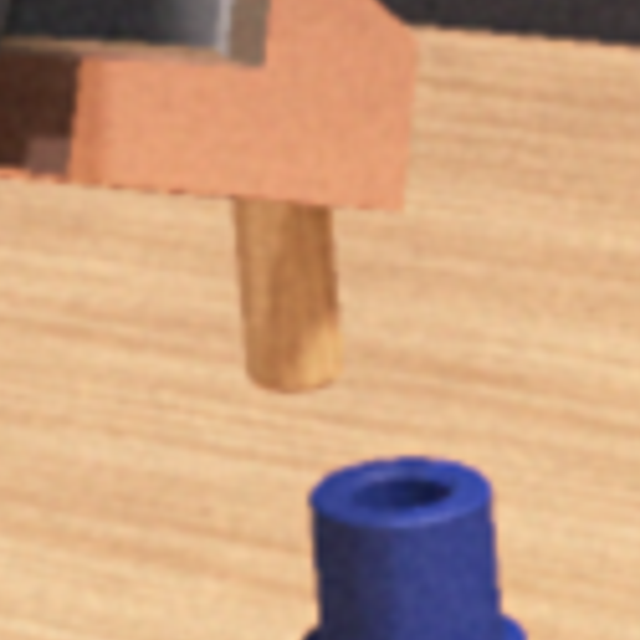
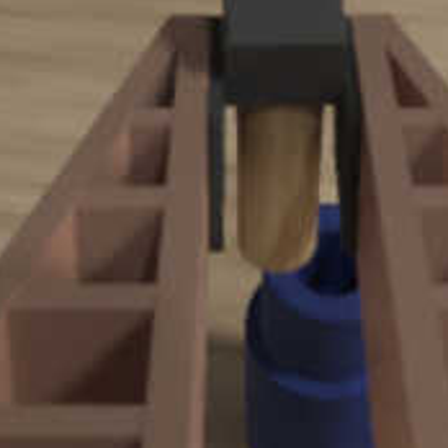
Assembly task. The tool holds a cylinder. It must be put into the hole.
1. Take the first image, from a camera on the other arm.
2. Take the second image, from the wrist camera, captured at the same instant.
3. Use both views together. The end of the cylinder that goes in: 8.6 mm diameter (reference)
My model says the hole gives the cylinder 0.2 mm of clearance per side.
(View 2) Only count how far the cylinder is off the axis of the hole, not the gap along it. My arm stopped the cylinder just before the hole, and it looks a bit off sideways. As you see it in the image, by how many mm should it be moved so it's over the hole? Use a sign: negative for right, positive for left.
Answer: -6 mm

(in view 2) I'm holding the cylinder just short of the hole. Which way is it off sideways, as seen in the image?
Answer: Left.

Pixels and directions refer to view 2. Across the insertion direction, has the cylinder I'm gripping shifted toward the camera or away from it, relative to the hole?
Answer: It has shifted toward the camera.
